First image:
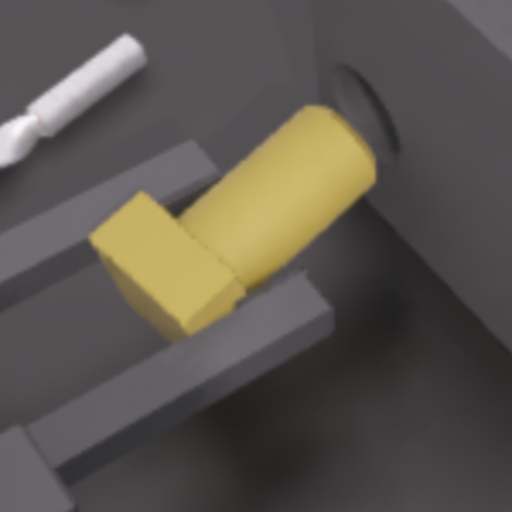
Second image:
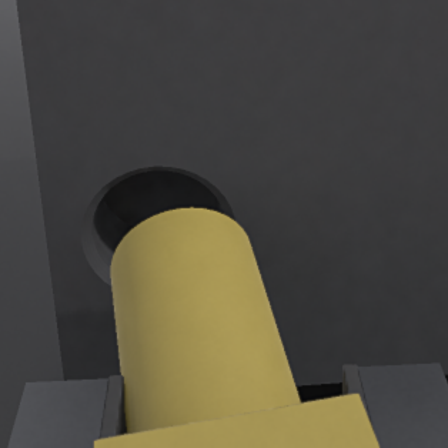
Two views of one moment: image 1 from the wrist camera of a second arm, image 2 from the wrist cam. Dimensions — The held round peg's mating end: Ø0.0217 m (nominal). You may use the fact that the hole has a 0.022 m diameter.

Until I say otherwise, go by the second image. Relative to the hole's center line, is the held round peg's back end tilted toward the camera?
No

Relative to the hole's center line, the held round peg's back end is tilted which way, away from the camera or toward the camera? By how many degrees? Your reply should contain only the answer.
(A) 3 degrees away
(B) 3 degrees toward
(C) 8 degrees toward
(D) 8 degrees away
D

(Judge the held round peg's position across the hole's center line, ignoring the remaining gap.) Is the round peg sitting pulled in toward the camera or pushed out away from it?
Pulled in toward the camera, 1.2 mm.

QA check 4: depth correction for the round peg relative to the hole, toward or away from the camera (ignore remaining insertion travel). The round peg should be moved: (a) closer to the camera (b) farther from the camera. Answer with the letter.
b

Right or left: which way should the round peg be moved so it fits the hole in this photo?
left

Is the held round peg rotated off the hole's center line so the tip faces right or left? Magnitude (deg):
7 degrees left

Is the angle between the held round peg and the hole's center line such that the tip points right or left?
Left

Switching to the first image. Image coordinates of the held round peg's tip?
(346, 138)

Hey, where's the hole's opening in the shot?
(365, 114)

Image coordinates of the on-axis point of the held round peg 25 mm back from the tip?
(260, 216)

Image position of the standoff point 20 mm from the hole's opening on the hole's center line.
(289, 160)

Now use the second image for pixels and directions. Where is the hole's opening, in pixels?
(159, 235)

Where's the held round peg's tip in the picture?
(180, 255)

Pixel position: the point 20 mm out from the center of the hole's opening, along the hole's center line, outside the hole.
(158, 315)

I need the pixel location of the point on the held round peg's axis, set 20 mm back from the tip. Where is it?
(201, 358)

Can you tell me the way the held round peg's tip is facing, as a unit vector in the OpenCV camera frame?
[-0.19, -0.45, 0.87]

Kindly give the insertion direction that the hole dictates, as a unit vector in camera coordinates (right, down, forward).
[-0.06, -0.34, 0.94]

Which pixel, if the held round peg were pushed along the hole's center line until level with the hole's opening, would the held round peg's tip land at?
(179, 228)

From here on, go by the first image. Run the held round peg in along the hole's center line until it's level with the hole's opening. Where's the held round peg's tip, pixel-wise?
(374, 121)

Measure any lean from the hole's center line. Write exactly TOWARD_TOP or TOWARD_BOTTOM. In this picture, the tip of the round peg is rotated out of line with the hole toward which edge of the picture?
TOWARD_TOP
